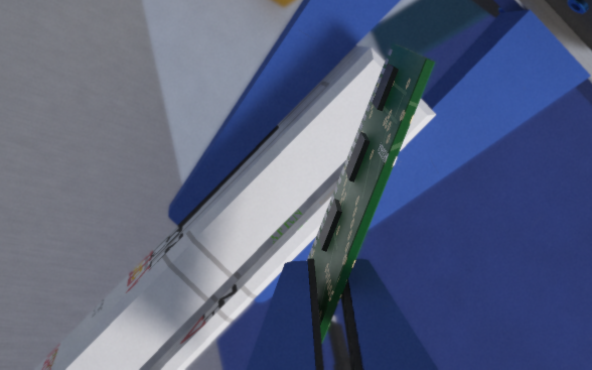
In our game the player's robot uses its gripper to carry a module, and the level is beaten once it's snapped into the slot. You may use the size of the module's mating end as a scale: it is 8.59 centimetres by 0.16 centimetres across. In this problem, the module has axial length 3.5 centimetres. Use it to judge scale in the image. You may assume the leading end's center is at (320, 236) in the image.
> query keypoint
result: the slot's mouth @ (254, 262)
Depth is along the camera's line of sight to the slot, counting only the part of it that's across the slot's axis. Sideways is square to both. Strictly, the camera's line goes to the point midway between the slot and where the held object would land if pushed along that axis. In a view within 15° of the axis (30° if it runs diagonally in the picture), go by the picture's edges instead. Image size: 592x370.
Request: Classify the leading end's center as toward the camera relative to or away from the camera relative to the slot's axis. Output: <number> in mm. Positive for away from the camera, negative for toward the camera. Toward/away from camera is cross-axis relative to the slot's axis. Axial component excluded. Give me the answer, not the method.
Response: -5

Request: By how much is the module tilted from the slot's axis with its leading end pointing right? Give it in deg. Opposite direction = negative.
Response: 9

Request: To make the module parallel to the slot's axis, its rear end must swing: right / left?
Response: Right

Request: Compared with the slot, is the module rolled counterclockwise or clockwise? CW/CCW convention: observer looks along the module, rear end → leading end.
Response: Counterclockwise

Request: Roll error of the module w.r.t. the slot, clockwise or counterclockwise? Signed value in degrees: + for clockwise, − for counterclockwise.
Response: -25

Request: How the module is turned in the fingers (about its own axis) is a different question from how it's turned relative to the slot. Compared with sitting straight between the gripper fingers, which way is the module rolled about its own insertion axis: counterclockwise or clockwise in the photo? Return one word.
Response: clockwise

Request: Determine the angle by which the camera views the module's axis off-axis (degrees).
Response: 19°

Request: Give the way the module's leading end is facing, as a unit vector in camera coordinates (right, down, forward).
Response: [0.07, -0.09, 0.99]

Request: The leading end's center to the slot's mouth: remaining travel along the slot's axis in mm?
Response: 18 mm

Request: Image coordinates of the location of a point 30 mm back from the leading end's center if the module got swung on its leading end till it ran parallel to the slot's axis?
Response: (357, 289)

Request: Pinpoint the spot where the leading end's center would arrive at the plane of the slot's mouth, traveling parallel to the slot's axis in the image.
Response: (304, 213)
